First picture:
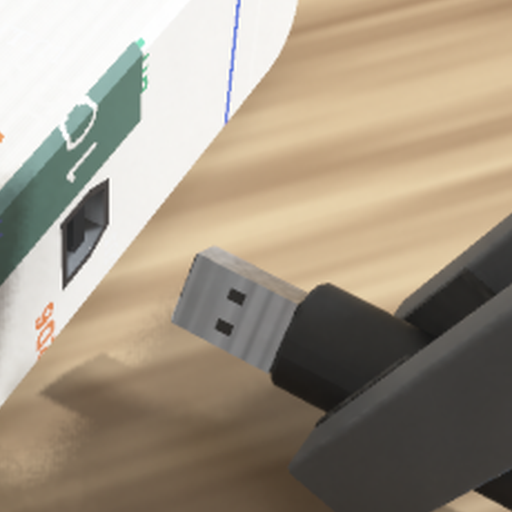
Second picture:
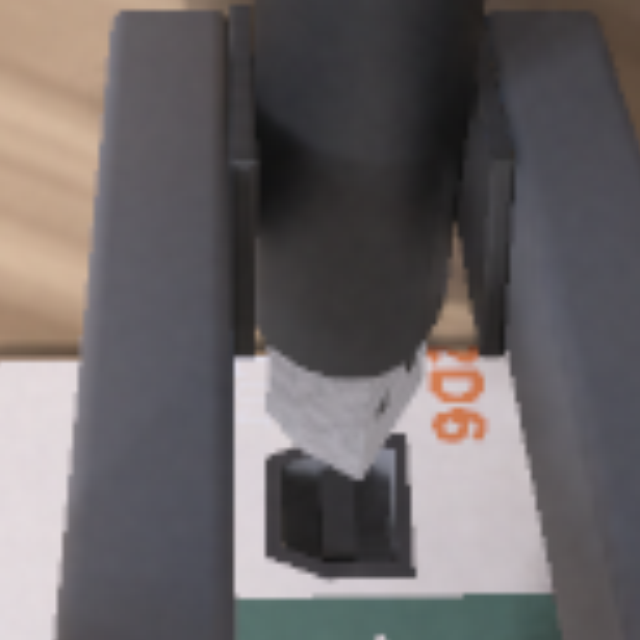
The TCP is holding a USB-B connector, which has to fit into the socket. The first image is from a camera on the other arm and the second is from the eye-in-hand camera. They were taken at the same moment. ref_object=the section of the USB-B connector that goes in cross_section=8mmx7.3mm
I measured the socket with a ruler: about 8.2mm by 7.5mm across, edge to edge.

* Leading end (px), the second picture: (339,406)
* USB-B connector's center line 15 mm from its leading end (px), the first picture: (322,345)
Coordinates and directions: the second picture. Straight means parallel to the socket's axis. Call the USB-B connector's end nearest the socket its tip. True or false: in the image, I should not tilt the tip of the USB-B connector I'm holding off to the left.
True
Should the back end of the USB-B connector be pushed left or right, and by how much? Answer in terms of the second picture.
Left, 2°
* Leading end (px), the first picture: (196,279)
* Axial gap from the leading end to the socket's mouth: 13.6 mm
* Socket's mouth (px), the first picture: (85,229)
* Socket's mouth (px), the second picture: (338,505)
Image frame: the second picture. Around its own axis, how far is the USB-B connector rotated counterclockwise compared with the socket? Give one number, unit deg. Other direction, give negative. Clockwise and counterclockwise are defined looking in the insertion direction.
-31
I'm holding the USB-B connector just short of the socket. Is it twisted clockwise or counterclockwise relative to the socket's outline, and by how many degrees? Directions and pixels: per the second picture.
Clockwise, 31 degrees.
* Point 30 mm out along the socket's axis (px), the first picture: (339,343)
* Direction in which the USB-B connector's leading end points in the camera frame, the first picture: [-0.84, -0.48, 0.27]
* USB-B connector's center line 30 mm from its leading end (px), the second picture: (362,107)
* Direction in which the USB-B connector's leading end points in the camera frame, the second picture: [0.00, 0.69, 0.72]
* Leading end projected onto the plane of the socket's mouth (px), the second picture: (339,506)
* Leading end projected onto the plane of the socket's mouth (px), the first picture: (84,229)
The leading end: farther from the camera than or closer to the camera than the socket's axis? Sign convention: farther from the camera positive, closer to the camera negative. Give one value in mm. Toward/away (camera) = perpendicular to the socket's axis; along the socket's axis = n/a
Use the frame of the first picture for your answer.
-0.1
